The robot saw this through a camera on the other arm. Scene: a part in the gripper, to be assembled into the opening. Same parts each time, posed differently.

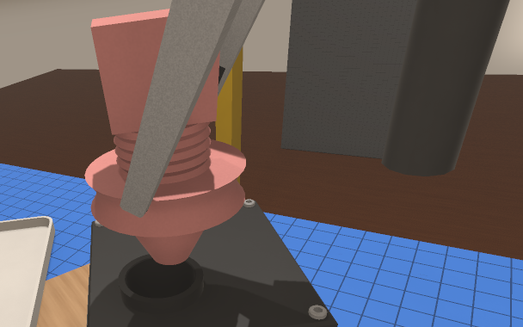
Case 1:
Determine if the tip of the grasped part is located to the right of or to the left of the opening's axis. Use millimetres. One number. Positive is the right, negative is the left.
5.2
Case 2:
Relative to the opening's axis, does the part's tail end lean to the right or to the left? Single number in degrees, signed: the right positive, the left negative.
0.0
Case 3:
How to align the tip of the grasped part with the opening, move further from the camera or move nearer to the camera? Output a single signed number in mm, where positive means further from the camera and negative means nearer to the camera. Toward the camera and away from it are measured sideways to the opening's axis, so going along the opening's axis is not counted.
1.6
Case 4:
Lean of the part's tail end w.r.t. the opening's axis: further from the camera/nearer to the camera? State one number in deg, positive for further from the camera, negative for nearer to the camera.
0.0
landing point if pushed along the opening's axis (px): [172, 276]

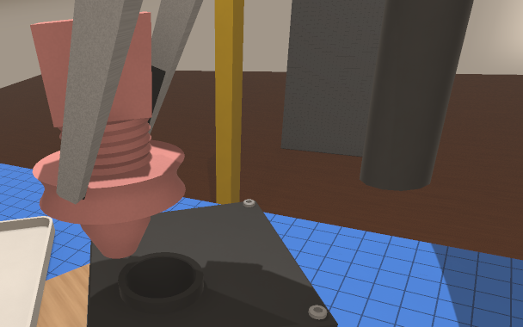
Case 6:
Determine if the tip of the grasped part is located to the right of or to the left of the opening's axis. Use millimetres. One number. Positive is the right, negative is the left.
-16.1
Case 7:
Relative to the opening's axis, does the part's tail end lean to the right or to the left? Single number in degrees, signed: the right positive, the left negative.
1.6
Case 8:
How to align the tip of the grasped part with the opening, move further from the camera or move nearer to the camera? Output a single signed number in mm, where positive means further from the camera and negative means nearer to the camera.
-6.0
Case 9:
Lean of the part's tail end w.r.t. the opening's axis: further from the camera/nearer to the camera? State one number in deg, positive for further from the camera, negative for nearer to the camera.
3.4
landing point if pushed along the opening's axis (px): [122, 272]

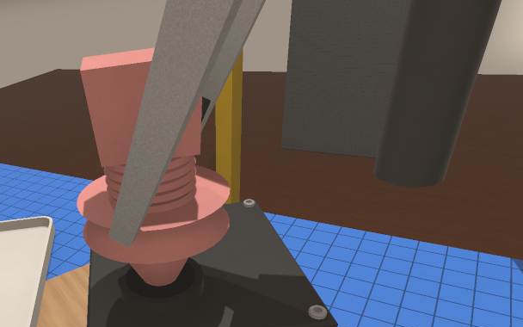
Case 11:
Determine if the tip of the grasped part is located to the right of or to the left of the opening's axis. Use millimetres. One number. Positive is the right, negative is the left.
0.0
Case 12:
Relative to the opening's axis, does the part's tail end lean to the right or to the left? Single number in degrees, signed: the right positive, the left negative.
0.0
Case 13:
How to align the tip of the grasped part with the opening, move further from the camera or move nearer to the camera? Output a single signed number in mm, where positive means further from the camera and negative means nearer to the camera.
0.0
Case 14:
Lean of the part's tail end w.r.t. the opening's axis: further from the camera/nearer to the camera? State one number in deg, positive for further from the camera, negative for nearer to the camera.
0.0
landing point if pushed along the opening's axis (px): [160, 275]

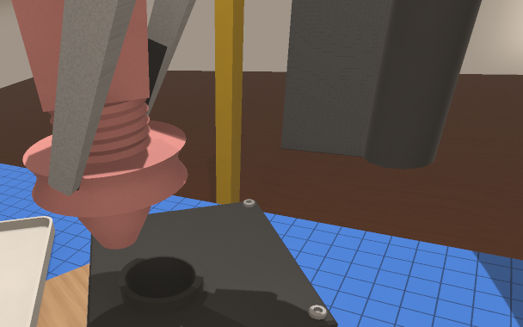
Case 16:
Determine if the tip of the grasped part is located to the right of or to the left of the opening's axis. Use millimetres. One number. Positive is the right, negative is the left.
-15.3
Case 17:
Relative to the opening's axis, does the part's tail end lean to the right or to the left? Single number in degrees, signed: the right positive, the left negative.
0.0
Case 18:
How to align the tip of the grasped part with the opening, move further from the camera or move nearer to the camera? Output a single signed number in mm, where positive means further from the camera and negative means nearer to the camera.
0.3
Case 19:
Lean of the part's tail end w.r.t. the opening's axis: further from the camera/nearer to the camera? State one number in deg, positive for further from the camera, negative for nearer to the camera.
0.0
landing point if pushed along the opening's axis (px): [124, 280]

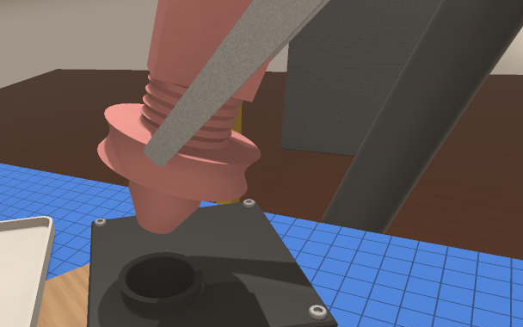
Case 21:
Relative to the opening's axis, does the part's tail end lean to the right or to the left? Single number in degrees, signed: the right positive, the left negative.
19.6
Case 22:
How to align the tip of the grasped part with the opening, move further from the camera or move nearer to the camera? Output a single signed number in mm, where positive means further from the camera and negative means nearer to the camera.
-3.9
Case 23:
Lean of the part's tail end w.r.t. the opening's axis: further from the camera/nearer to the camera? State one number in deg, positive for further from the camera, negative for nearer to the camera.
0.7
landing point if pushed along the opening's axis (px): [159, 270]

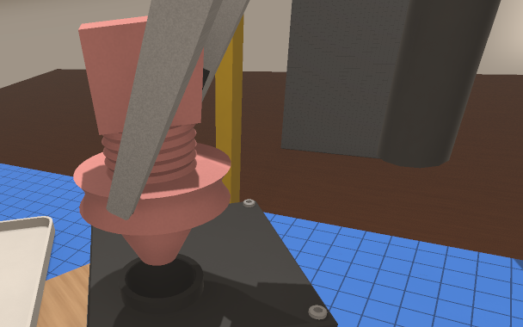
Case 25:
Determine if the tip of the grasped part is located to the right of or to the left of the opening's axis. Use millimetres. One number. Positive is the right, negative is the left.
0.1
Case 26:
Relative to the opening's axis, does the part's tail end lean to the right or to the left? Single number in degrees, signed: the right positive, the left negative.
0.7
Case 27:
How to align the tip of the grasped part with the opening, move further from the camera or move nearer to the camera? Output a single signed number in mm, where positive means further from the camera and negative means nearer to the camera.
-0.2
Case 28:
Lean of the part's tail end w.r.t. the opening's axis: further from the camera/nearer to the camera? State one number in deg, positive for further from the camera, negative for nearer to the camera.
1.5
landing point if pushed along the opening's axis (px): [160, 275]

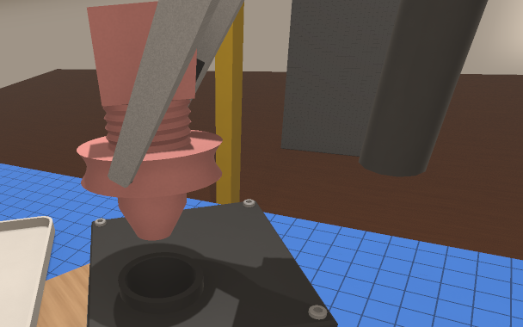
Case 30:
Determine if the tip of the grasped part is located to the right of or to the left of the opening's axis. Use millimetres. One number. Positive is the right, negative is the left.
-0.8
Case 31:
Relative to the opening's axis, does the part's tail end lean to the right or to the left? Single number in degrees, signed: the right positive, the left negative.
2.1
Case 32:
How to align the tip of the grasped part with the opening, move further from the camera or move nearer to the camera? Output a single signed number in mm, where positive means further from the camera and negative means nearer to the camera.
-13.5
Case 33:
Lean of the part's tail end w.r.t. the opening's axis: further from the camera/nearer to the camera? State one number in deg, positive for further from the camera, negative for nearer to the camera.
7.5
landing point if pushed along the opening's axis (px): [156, 258]
